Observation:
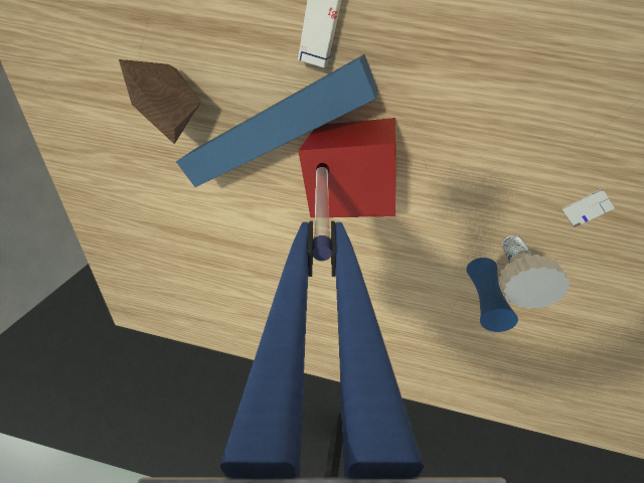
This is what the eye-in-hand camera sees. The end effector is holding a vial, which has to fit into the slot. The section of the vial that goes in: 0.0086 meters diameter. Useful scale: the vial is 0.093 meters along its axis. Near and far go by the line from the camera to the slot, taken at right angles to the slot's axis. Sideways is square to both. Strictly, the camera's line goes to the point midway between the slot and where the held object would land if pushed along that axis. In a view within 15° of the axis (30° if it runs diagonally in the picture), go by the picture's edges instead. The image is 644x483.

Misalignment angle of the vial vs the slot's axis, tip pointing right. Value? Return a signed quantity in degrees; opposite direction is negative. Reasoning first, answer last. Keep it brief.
Tip at (321, 171)
50 mm back along its center line: (321, 208)
If it were straight, that would be at (306, 203)
The difference has a component of 15.8 px right
At about 1.61 px/mm, that's 15.8 / 1.61 = 9.8 mm
Its back end leans asin(9.8 / 50) = 11° that way, so its tip points left
So: -11

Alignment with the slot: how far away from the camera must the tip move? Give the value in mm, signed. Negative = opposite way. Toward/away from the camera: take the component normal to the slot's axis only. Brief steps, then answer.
Tip at (321, 171), slot at (322, 169)
Gap along the axis ≈ 3.4 mm
Pushed straight in, it lands at (322, 169)
Its miss has a component of 0.5 px away from the camera
Scale that way ≈ 1.22 px/mm
Offset = 0.5 / 1.22 = 0.4 mm
So: -0.4

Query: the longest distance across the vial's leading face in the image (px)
10 px

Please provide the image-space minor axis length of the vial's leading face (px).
9 px

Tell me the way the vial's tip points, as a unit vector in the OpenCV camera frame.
[0.00, -0.63, 0.78]

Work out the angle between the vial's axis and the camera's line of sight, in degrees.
26°
